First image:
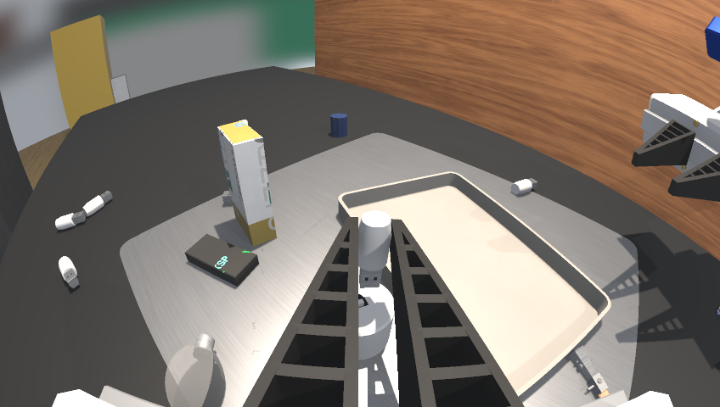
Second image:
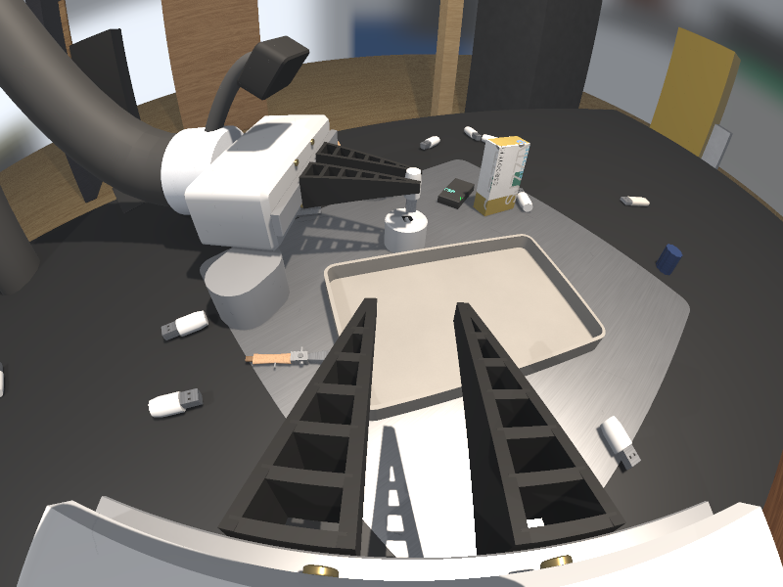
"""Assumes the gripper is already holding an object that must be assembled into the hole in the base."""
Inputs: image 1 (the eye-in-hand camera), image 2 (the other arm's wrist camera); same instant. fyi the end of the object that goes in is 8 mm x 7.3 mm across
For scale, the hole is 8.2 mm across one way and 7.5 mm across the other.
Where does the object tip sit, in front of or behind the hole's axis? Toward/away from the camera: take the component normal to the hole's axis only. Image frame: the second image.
in front
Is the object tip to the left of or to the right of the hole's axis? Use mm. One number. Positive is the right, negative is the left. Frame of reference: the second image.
+1.7
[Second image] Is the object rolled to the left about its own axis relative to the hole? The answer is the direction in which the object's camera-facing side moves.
yes
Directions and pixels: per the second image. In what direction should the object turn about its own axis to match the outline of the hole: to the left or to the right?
right
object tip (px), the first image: (368, 281)
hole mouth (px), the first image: (356, 301)
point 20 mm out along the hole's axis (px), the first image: (358, 270)
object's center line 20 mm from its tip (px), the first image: (372, 246)
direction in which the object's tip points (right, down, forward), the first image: [-0.05, 0.81, 0.58]
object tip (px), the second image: (410, 209)
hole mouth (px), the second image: (407, 218)
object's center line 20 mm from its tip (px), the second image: (412, 186)
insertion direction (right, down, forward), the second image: [-0.04, 0.69, 0.72]
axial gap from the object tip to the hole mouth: 11.3 mm
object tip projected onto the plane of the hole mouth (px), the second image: (409, 222)
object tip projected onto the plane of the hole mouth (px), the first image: (366, 298)
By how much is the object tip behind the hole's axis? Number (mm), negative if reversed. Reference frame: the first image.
+2.2
